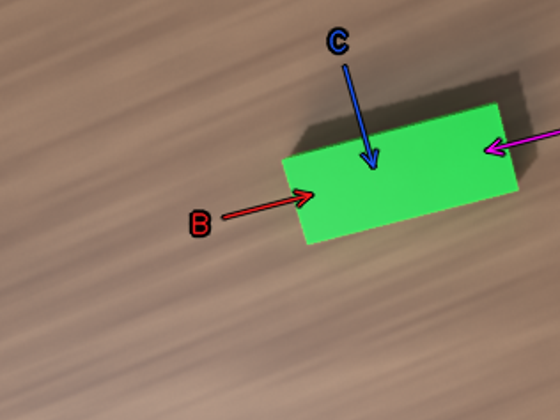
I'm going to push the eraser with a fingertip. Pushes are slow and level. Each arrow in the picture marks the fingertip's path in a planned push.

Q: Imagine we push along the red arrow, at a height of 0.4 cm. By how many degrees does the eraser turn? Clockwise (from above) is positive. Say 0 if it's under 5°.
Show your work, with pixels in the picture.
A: The push goes from (223, 217) to (310, 195).
In the picture, it goes mostly right.
The center of mass is at (402, 172).
The push's line passes through the center of mass.
Pushing right, through the center of mass, slides it with almost no turn.
Answer: 0
